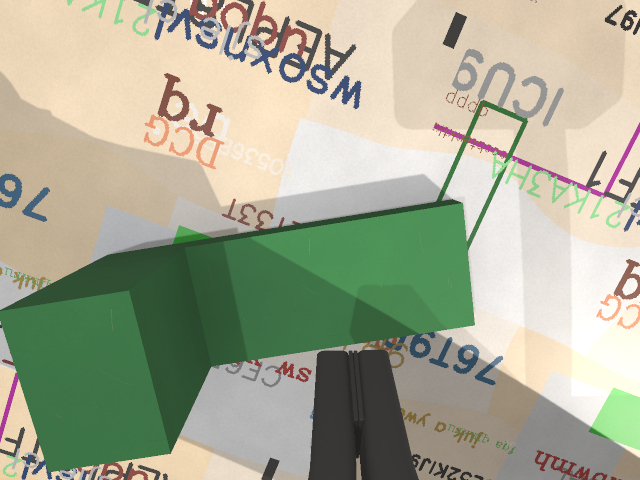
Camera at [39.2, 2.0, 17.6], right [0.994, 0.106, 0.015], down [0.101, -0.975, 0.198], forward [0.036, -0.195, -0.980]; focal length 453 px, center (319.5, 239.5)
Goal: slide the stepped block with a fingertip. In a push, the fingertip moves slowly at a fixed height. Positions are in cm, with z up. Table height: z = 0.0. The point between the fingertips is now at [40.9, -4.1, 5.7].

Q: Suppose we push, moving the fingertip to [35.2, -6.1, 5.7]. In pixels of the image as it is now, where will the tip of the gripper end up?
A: [148, 418]

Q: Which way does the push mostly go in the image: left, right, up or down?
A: left

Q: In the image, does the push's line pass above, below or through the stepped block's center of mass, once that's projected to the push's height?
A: Below it

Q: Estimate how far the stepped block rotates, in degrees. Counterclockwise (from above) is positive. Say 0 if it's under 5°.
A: -13
